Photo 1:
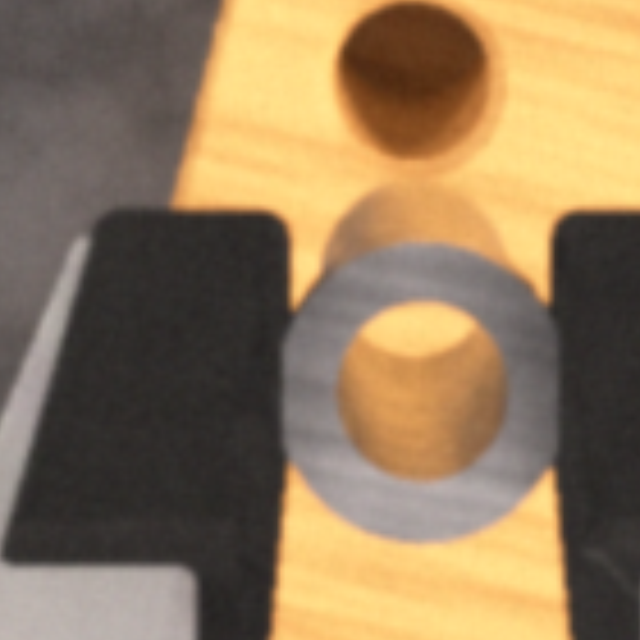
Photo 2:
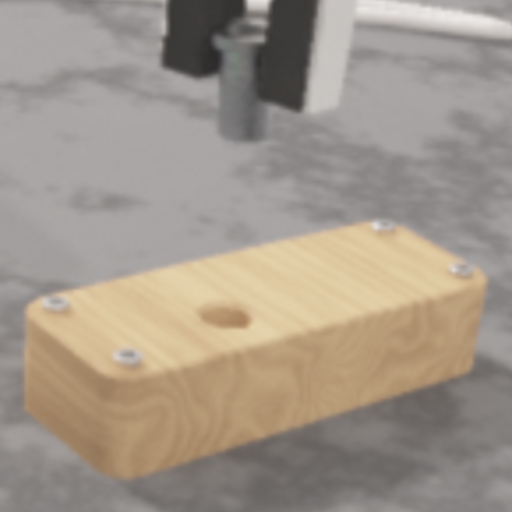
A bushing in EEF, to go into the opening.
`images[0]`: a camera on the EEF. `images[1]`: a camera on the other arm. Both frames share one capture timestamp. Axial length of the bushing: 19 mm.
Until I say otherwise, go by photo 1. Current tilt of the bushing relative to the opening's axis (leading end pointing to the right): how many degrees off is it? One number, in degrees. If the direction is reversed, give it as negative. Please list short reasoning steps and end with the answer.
Leading end at [414, 277]
10 mm back along its center line: [418, 335]
If it were straight, that would be at [415, 350]
The difference has a component of 2.9 px to the right
At about 21.91 px/mm, that's 2.9 / 21.91 = 0.1 mm
Its rear end leans asin(0.1 / 10) = 1° that way, so its leading end points to the left
=> -1
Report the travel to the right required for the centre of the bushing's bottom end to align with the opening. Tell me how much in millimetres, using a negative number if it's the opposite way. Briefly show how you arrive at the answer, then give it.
Leading end at [414, 277], opening at [411, 84]
Gap along the axis ≈ 35.0 mm
Pushed straight in, it lands at [411, 84]
Its miss has a component of 0.6 px to the left
Scale that way ≈ 16.74 px/mm
Offset = 0.6 / 16.74 = 0.0 mm
=> 0.0
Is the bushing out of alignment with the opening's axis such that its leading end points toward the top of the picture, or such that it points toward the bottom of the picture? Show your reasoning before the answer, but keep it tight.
Leading end at [414, 277]
10 mm back along its center line: [418, 335]
If it were straight, that would be at [415, 350]
The difference has a component of 14.3 px toward the top of the picture
At about 22.22 px/mm, that's 14.3 / 22.22 = 0.6 mm
Its rear end leans asin(0.6 / 10) = 3° that way, so its leading end points toward the bottom of the picture
=> down
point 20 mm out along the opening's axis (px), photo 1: [413, 185]
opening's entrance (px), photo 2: [227, 314]
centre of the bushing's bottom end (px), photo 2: [244, 133]
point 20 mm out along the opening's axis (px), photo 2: [236, 212]
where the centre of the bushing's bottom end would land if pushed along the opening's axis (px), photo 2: [227, 314]
